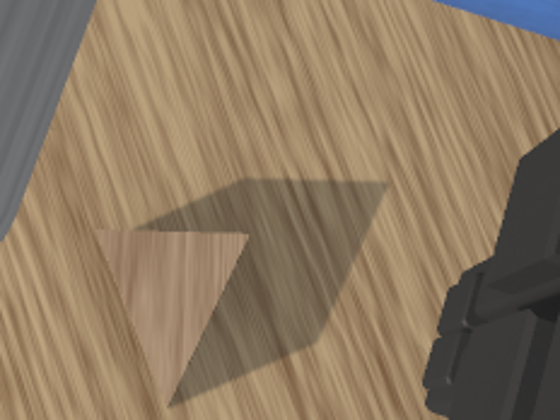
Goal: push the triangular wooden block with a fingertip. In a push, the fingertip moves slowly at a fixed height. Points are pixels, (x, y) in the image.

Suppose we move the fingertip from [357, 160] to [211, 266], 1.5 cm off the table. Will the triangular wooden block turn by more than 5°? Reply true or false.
false
